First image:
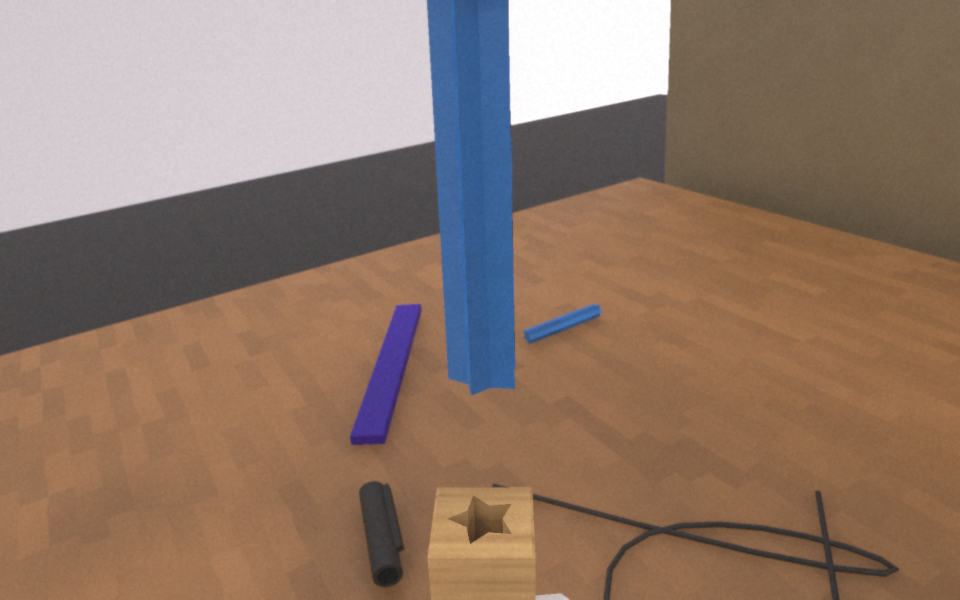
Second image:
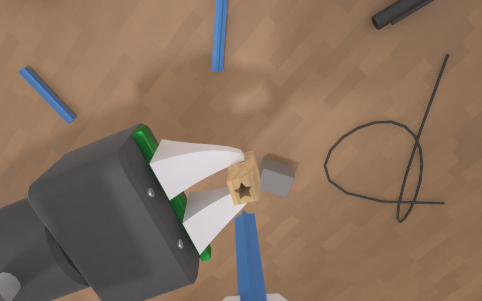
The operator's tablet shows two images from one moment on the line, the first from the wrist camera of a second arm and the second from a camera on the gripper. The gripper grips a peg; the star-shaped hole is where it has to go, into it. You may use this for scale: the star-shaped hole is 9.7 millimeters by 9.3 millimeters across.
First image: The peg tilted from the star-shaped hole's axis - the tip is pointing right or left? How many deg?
left, 0.2 deg
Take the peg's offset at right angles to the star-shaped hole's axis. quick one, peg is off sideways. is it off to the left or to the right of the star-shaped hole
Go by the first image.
to the right
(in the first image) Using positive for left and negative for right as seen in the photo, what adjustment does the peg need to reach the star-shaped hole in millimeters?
+1.1 mm
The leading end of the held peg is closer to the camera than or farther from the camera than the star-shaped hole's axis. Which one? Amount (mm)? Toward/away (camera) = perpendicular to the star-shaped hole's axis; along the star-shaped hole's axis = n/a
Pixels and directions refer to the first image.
farther, 1.0 mm
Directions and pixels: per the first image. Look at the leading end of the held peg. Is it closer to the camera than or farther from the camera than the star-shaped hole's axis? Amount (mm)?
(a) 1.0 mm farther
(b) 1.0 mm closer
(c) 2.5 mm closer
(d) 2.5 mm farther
a
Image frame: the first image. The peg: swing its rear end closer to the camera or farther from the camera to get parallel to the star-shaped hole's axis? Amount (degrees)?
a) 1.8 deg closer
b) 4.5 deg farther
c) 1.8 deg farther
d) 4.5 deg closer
d
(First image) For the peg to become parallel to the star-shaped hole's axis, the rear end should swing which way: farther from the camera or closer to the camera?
closer
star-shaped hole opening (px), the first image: [482, 518]
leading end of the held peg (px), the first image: [485, 378]
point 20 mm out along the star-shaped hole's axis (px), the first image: [477, 400]
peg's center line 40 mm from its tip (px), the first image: [473, 51]
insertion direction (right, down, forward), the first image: [0.04, 0.90, 0.43]
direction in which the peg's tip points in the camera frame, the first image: [0.03, 0.93, 0.36]
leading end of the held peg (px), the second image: [245, 218]
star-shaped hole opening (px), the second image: [243, 191]
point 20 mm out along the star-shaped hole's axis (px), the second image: [242, 213]
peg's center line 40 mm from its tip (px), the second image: [251, 284]
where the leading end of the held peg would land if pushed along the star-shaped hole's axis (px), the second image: [246, 192]
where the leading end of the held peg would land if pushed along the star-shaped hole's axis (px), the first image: [490, 513]
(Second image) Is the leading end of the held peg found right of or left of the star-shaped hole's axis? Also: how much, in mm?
right, 1.3 mm
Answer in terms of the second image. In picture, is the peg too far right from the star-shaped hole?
Yes
